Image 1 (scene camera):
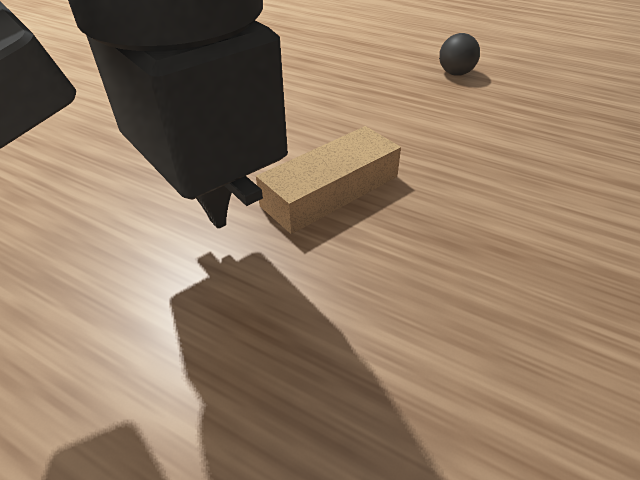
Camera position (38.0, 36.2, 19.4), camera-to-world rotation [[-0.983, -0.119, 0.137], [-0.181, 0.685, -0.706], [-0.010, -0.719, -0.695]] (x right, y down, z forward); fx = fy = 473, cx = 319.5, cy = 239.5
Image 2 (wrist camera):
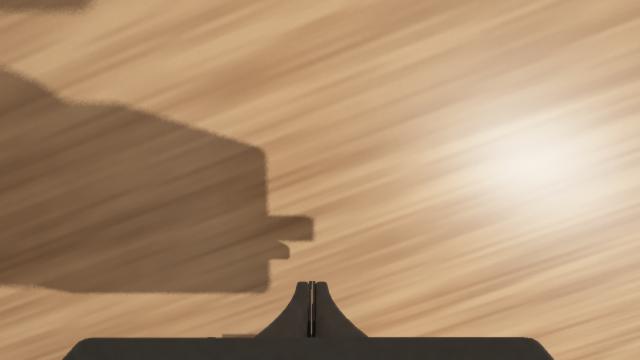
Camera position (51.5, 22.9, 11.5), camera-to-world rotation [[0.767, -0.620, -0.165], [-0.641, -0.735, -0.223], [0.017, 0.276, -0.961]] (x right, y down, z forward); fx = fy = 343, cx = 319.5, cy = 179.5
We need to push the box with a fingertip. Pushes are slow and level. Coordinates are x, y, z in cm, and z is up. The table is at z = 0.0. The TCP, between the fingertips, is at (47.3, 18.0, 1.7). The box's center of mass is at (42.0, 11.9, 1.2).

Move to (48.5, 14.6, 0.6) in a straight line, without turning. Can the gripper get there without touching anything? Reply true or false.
true
